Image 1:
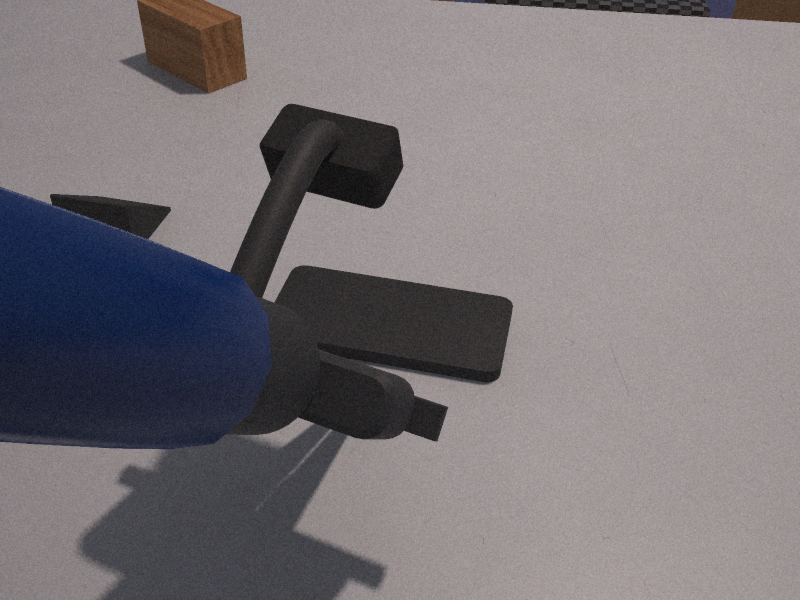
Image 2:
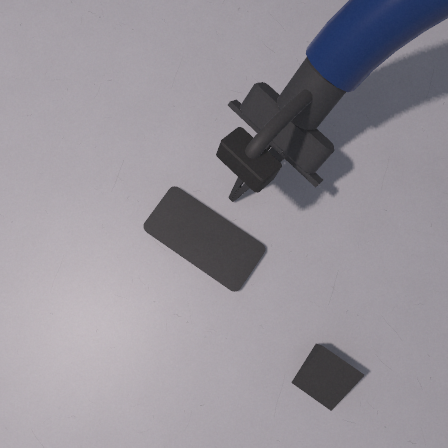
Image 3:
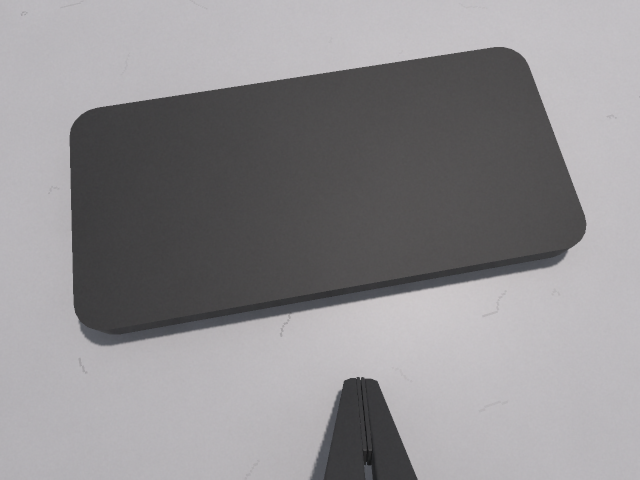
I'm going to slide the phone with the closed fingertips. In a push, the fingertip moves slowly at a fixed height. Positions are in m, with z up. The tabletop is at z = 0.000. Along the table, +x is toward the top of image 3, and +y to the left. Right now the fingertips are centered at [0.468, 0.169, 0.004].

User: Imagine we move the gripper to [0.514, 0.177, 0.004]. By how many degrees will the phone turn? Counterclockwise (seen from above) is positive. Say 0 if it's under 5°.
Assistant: 0

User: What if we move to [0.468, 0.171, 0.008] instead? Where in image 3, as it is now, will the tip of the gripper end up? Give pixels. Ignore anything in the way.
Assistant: [349, 383]

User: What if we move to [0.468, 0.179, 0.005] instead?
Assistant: [318, 383]
